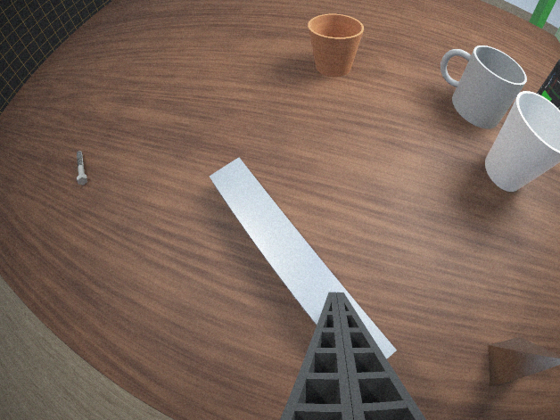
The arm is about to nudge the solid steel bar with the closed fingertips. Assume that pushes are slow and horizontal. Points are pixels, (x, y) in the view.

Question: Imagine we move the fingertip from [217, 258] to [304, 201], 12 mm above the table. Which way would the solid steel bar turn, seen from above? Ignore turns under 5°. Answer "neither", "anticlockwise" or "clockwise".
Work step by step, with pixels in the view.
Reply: In the view, it goes mostly right.
The center of mass is at [292, 260].
The push's line passes above the center of mass.
Pushing right, above the center of mass, turns it clockwise.
Answer: clockwise
